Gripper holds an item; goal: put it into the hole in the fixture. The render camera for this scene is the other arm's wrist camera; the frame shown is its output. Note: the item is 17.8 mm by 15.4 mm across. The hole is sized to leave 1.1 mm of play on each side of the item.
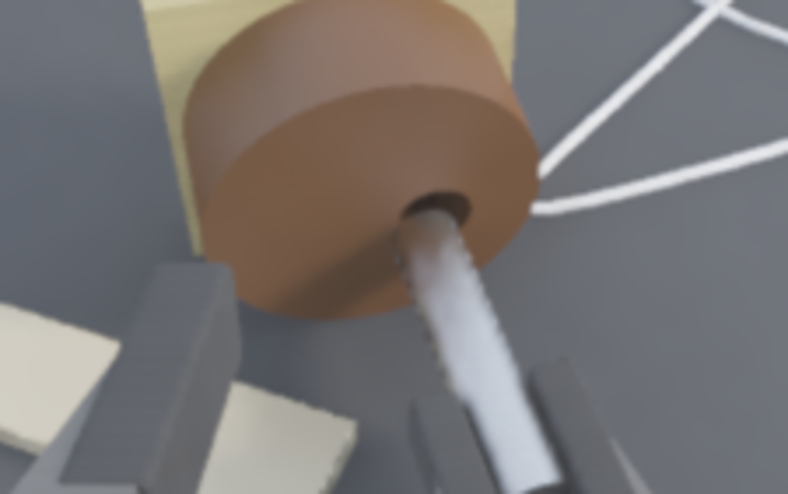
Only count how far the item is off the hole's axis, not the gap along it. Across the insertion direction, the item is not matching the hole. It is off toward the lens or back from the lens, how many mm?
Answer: Back from the lens, 3.8 mm.
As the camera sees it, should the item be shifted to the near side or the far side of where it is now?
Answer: the near side
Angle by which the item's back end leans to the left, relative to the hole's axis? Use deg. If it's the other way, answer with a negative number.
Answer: -3
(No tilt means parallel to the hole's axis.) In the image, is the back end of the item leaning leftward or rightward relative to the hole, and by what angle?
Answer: Rightward, 3°
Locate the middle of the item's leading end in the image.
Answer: (422, 233)
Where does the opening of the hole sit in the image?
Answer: (434, 216)
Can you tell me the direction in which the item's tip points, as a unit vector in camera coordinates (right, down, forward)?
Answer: [-0.36, -0.67, 0.65]
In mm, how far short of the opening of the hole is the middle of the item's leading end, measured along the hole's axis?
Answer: 0.6 mm
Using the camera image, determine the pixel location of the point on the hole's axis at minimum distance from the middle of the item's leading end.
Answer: (435, 218)
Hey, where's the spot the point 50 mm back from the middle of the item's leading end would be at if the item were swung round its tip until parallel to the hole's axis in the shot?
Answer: (484, 419)
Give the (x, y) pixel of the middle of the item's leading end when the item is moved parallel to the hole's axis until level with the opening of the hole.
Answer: (422, 232)
